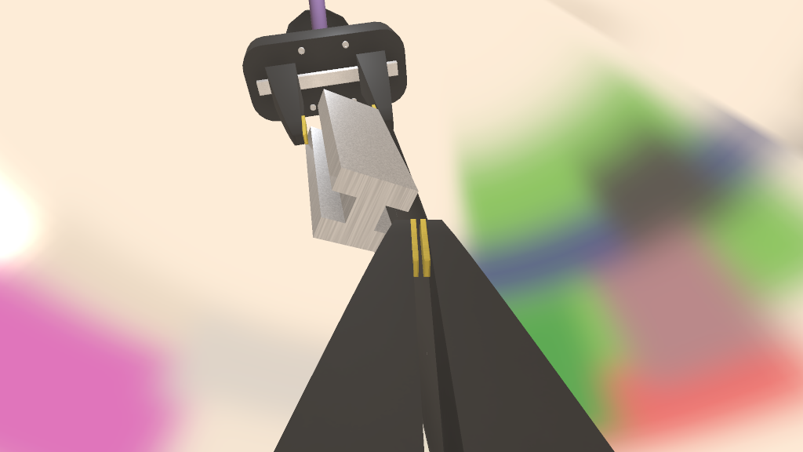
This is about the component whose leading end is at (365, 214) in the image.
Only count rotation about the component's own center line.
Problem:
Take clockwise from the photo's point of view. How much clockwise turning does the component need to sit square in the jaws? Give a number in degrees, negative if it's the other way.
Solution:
-29

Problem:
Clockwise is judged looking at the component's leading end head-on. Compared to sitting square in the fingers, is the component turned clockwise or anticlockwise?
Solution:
Clockwise
